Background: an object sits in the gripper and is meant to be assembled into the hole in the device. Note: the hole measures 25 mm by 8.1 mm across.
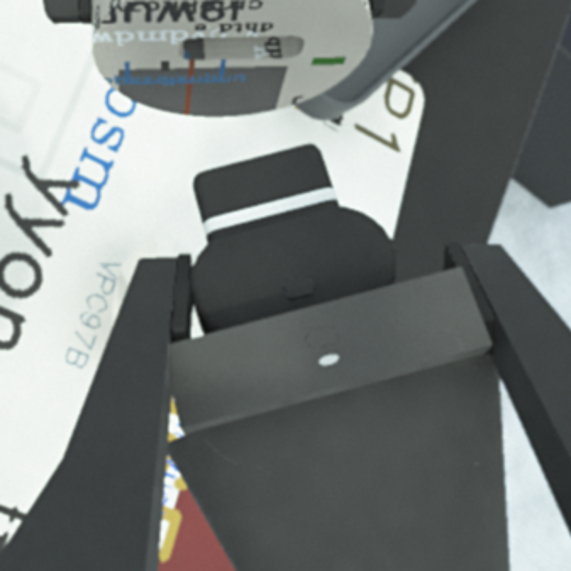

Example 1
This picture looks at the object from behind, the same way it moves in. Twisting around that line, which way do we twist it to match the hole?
Clockwise.

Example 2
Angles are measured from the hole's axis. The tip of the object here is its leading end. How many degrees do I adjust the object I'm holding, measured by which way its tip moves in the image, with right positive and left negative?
10°

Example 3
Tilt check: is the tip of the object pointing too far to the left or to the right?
left

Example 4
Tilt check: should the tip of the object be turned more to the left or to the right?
right

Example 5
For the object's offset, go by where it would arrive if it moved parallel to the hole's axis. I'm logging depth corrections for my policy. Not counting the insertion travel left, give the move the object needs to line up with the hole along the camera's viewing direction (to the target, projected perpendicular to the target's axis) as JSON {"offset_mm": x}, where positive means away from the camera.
{"offset_mm": 2.1}
